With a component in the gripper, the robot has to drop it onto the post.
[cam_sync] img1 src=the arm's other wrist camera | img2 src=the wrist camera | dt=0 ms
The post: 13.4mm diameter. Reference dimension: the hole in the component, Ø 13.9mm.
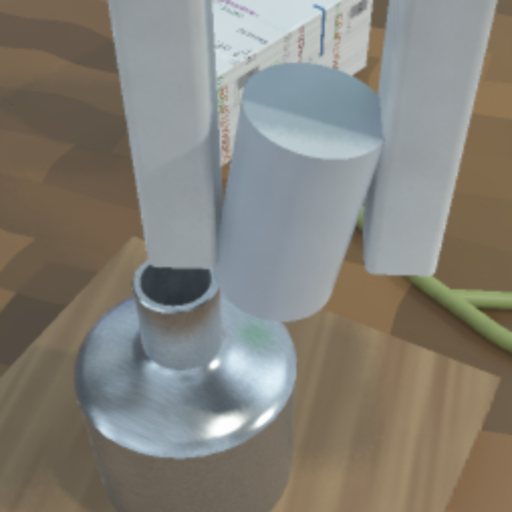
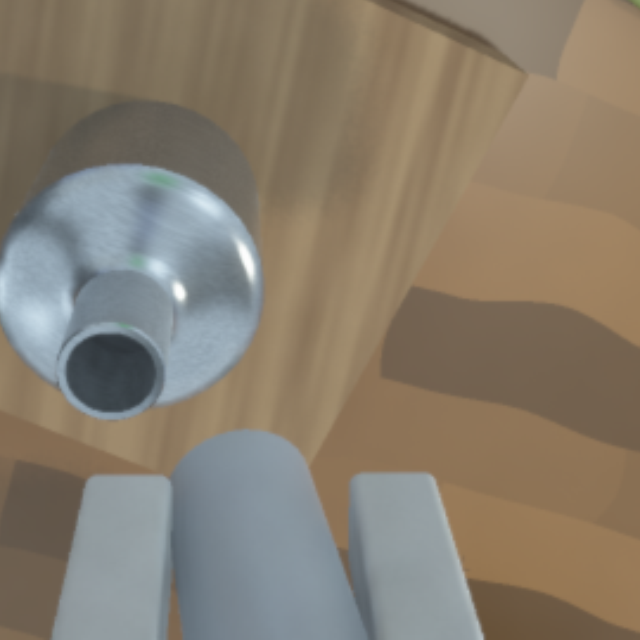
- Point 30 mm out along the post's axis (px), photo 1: (155,109)

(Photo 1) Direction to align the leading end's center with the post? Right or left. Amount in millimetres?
Left, 14.1 mm

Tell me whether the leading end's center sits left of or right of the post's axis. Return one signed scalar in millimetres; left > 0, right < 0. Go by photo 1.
-14.1
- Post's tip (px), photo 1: (175,279)
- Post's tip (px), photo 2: (110,373)

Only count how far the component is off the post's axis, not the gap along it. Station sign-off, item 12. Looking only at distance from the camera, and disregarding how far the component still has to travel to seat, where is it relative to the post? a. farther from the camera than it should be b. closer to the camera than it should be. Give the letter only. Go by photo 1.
b
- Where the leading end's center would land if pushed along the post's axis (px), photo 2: (237,433)

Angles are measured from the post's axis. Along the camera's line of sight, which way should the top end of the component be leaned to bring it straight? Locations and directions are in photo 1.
Away from the camera
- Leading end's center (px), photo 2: (237,490)
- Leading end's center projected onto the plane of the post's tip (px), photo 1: (272,324)
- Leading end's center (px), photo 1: (273,275)
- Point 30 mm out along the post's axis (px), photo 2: (68,564)
